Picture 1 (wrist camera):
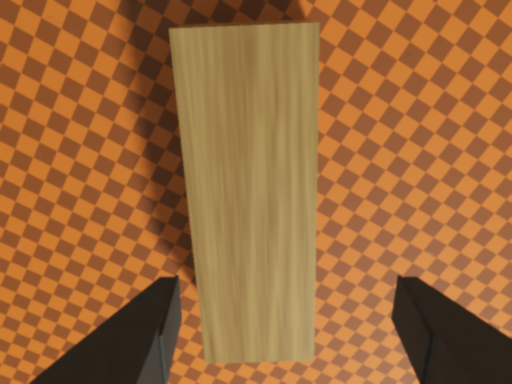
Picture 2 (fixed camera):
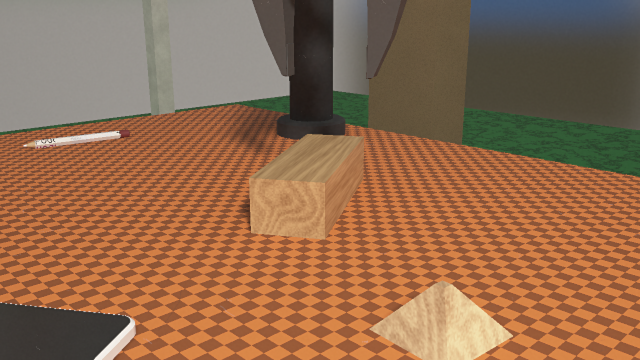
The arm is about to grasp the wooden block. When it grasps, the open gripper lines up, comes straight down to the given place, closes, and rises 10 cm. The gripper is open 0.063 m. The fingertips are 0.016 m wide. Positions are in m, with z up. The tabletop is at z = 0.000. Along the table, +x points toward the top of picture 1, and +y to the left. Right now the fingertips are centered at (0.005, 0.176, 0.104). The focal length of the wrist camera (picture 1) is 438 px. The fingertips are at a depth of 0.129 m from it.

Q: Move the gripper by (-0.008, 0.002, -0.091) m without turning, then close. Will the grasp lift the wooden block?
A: No.
